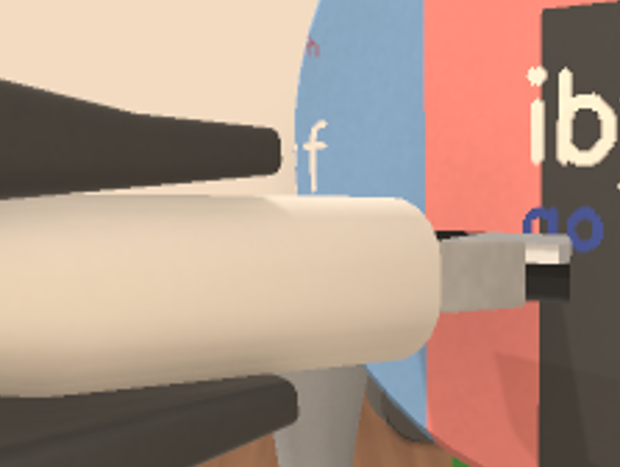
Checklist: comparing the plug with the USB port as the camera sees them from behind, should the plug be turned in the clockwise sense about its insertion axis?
Yes
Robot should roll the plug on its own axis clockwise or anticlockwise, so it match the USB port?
clockwise
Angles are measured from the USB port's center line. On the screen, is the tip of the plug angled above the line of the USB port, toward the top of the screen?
No
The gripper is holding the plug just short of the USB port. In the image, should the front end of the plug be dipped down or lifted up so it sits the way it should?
up
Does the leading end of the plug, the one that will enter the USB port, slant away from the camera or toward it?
toward
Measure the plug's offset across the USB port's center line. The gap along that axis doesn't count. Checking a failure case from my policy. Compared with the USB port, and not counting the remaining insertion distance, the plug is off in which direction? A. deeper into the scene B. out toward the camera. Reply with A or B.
A
